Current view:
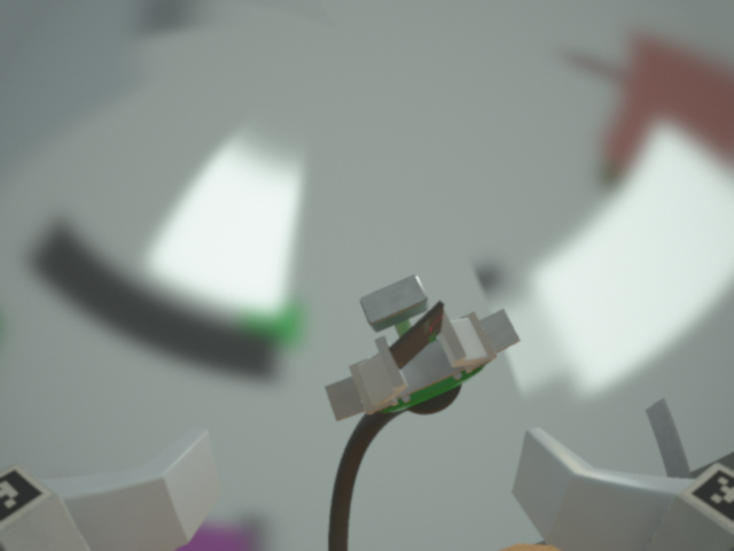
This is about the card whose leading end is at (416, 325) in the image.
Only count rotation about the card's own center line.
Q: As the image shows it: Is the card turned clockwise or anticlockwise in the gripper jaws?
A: Anticlockwise
